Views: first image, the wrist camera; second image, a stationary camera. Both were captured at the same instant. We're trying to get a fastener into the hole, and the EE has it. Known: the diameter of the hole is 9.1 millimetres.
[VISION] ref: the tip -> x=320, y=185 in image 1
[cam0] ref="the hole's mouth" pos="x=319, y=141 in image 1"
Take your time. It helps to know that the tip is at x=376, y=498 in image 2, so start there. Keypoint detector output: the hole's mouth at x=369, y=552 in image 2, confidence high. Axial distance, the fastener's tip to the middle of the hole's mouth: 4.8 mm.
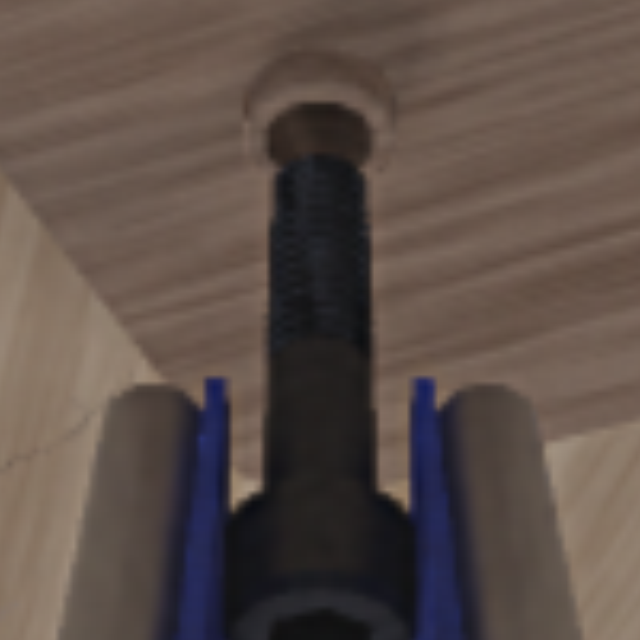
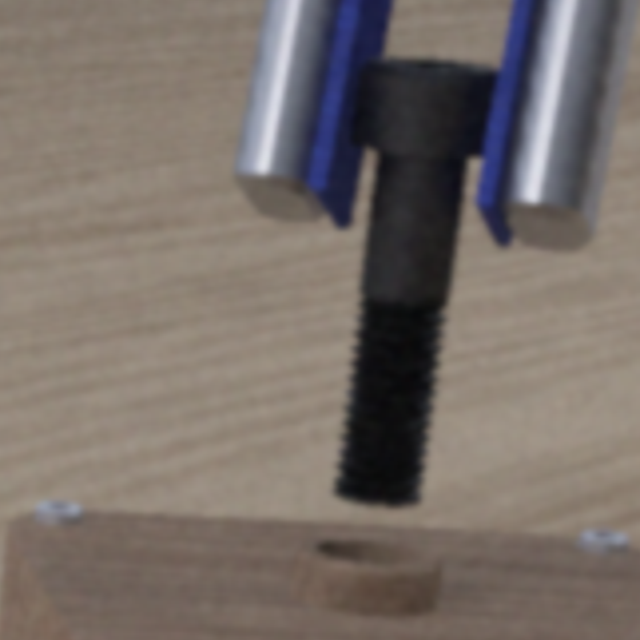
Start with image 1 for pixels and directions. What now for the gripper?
It's lined up and straight, so guide it straight in.
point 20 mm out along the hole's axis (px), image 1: x=319, y=343
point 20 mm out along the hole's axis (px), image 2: x=400, y=323
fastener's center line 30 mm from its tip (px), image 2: x=424, y=148
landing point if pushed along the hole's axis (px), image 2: x=369, y=552
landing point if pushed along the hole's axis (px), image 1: x=319, y=142
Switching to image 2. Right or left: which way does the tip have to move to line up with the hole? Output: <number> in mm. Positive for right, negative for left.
0.0
